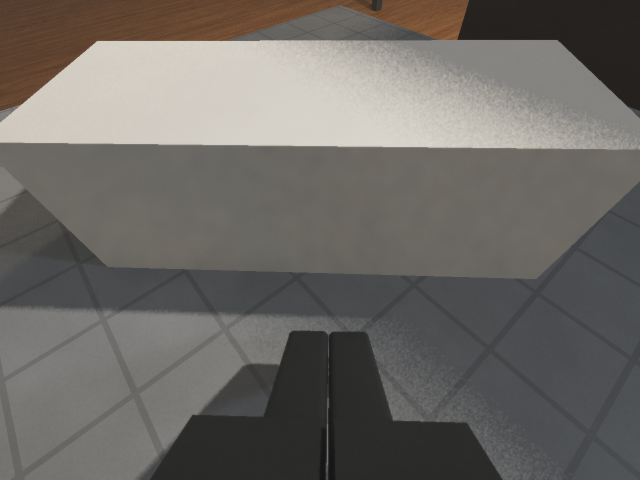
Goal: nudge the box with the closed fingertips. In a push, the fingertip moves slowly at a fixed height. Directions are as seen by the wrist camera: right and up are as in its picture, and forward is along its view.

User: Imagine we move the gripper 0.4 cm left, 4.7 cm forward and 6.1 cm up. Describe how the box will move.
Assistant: It slides along with almost no turn.

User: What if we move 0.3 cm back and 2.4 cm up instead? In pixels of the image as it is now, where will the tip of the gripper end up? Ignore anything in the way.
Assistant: [328, 276]

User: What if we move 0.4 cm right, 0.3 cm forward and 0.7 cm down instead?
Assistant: [339, 366]

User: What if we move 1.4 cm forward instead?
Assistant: [327, 335]

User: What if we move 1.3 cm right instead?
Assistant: [369, 349]
